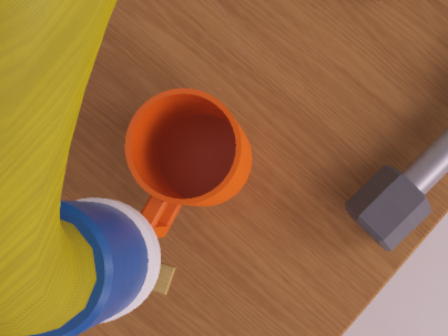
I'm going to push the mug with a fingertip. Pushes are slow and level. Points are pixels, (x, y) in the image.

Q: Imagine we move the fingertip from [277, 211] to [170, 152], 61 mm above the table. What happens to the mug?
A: It slides along with almost no turn.
